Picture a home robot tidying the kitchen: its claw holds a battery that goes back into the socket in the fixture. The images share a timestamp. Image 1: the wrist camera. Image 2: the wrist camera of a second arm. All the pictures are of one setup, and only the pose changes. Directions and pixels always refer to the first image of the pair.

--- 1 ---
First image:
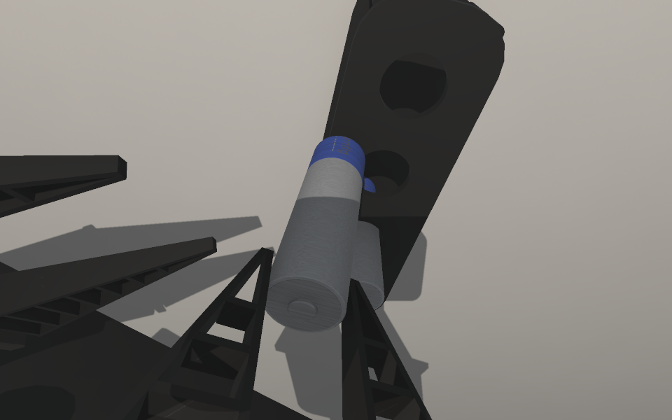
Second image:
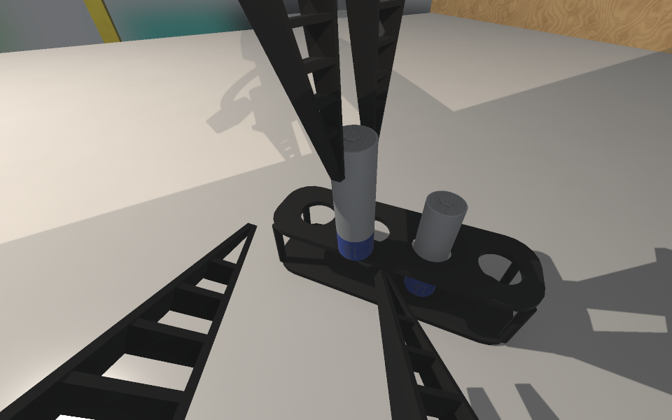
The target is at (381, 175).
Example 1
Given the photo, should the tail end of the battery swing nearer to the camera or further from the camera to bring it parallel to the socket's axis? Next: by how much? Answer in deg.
further, 3°
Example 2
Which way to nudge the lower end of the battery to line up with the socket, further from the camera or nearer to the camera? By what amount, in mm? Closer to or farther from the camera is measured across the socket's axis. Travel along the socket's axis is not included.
further, 8.1 mm
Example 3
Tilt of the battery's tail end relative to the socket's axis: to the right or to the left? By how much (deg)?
left, 5°
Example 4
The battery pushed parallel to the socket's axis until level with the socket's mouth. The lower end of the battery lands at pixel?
(339, 157)

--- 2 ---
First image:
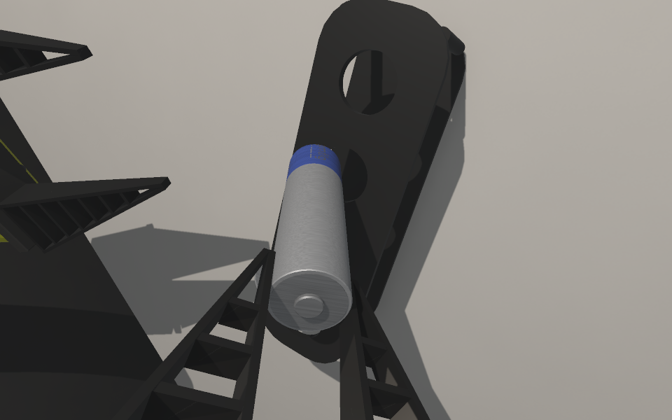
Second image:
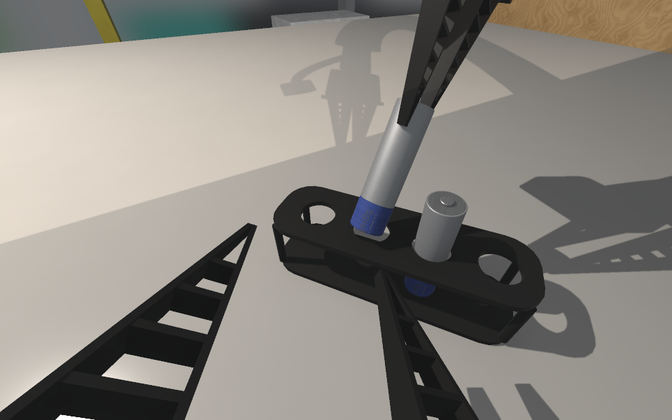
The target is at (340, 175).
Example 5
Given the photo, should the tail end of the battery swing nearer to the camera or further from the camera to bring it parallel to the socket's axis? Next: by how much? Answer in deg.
further, 20°
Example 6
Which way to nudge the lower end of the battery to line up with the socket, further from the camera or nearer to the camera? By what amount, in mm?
nearer, 5.4 mm
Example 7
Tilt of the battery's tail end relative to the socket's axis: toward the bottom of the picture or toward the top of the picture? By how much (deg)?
down, 25°
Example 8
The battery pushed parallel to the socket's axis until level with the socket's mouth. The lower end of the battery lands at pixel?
(323, 165)

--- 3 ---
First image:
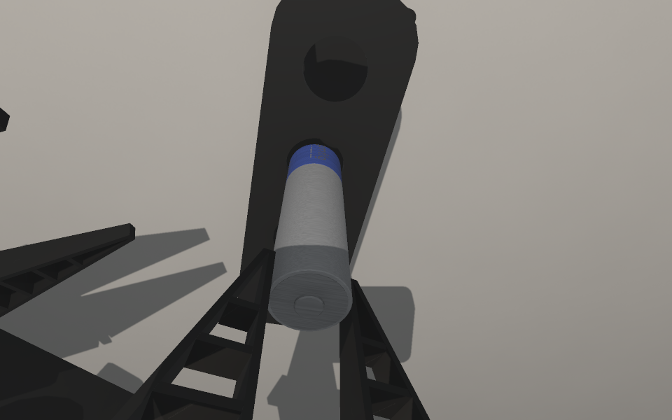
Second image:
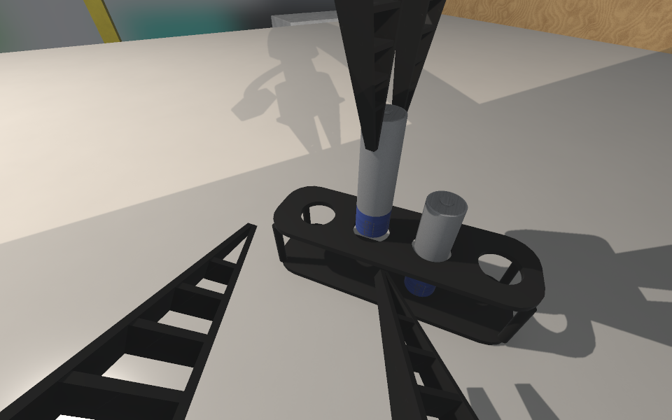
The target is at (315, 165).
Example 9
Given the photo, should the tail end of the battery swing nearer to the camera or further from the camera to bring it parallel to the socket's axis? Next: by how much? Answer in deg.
0°
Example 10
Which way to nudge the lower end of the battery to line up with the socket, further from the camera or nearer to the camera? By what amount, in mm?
0.0 mm
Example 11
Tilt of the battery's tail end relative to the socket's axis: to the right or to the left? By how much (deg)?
0°
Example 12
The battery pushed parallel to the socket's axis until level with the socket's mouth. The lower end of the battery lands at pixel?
(315, 165)

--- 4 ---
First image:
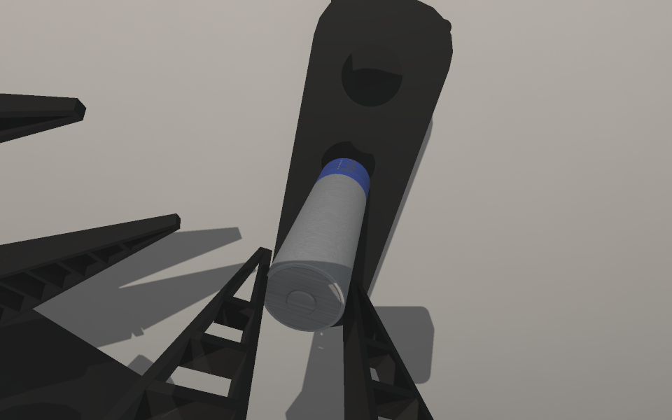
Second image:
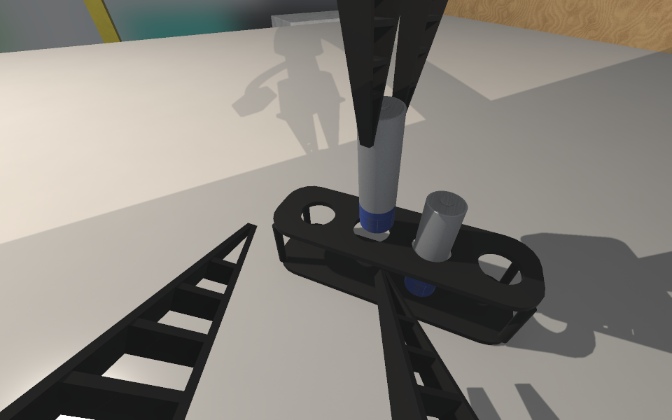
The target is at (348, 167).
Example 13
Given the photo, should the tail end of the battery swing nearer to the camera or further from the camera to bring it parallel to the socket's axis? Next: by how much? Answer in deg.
further, 3°
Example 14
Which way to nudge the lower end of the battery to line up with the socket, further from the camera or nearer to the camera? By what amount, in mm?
nearer, 2.2 mm
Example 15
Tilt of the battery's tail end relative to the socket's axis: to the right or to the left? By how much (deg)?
left, 7°
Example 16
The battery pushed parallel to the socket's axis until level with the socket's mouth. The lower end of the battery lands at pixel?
(345, 172)

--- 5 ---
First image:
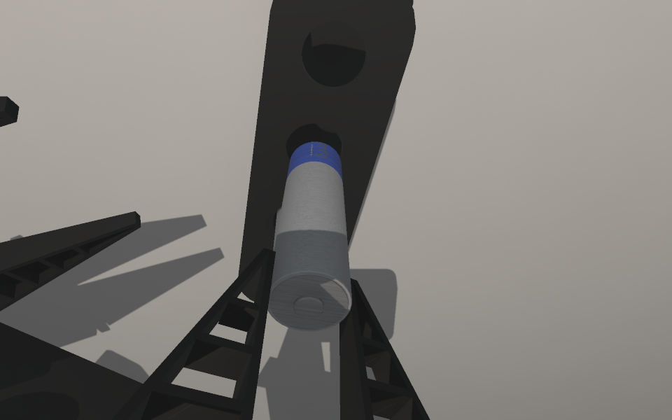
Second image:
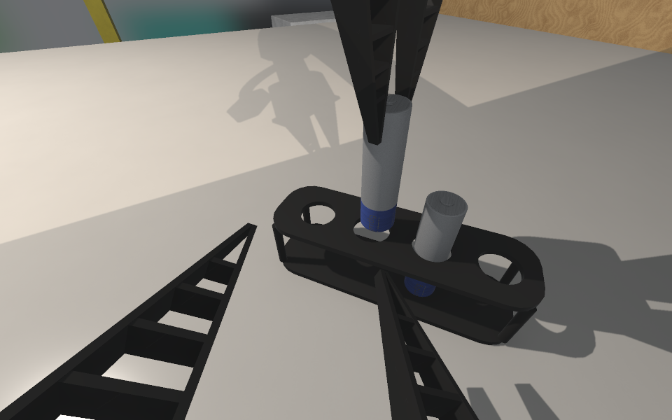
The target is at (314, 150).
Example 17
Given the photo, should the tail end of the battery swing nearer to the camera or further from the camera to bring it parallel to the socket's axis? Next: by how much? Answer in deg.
further, 1°
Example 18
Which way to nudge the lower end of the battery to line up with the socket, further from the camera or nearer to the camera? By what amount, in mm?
nearer, 2.4 mm
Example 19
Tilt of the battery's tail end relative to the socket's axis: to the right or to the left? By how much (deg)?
left, 3°
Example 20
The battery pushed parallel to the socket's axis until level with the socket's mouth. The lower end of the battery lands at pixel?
(315, 156)

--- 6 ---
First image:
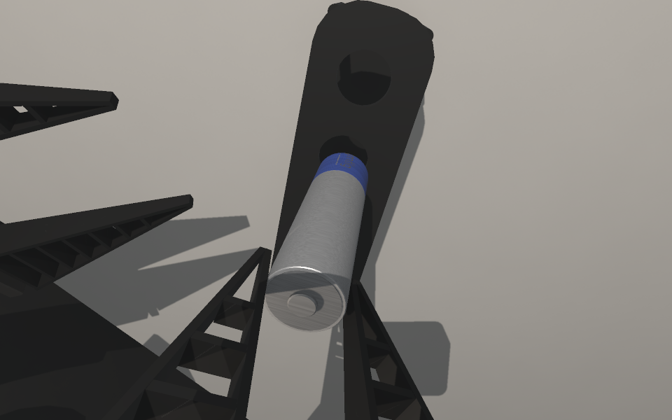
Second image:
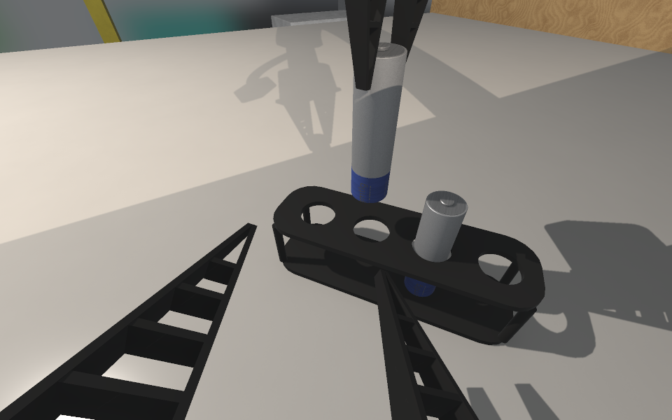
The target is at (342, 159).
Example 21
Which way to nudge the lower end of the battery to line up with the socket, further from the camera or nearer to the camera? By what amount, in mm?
further, 3.7 mm
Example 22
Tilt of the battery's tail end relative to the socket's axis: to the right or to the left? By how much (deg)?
left, 3°
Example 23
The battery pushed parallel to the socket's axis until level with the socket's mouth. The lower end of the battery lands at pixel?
(347, 151)
